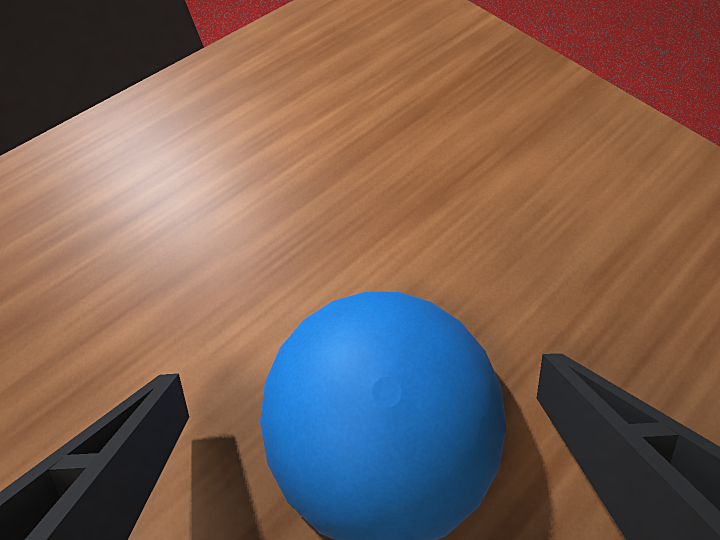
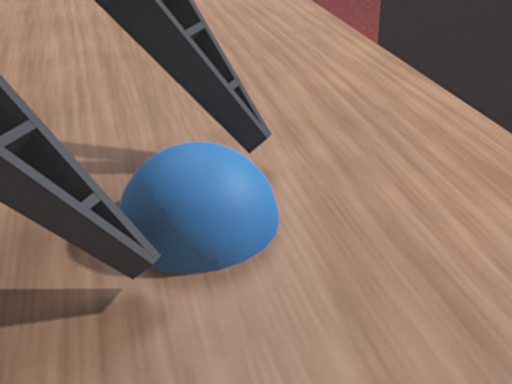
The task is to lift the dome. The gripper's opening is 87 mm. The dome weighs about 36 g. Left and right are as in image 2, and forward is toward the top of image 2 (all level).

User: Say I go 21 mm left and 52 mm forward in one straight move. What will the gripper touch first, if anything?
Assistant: The dome
